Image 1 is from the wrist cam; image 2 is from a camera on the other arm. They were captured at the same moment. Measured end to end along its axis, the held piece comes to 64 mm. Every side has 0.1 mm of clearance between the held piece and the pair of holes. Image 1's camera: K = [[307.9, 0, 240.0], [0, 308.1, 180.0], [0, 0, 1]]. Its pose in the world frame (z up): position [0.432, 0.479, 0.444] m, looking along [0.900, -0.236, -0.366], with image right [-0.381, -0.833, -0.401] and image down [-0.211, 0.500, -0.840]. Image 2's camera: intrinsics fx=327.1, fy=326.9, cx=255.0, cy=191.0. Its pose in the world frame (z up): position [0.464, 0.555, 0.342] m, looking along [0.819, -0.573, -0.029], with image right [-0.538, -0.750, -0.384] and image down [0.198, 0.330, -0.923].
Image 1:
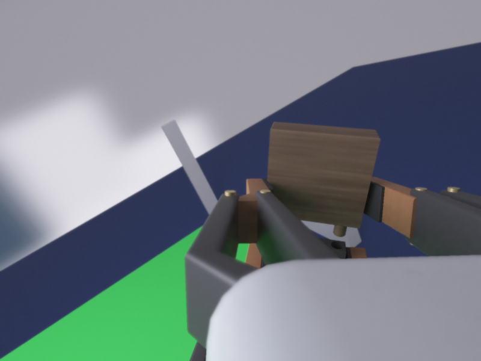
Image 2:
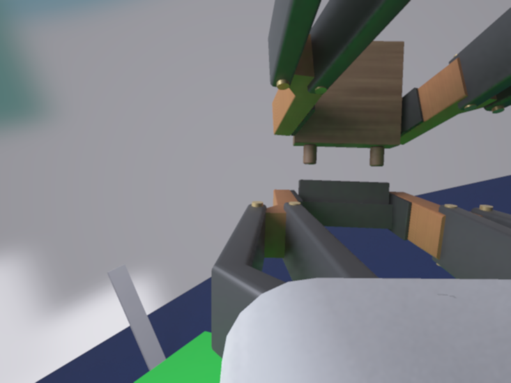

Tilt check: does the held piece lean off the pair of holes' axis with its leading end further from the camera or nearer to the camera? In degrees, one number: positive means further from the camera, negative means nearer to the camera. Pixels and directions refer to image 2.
0
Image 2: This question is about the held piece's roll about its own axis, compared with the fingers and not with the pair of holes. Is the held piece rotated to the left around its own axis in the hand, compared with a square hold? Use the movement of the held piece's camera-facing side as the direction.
yes
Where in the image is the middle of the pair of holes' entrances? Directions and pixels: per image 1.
(307, 240)
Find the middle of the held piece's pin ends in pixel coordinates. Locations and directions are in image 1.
(309, 229)
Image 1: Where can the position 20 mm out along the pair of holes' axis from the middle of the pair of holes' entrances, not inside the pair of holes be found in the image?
(311, 213)
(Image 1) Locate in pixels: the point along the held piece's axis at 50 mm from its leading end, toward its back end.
(319, 153)
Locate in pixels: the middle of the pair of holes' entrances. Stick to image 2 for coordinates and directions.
(342, 181)
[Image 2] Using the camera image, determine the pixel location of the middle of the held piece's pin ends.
(342, 165)
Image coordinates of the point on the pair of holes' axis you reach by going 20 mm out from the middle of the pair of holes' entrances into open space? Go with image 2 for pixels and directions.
(343, 143)
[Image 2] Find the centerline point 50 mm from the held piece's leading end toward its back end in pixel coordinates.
(346, 71)
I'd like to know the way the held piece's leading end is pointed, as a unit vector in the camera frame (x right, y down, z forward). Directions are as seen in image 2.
[-0.04, 1.00, 0.01]
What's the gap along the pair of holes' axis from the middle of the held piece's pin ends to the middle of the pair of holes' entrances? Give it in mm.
8.5 mm
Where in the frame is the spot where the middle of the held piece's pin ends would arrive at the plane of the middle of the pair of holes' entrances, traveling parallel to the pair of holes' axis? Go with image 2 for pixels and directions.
(342, 181)
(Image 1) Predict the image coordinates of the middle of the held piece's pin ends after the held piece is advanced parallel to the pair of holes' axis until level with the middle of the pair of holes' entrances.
(307, 240)
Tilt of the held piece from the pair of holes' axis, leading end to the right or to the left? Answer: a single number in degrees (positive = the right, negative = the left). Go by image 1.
0
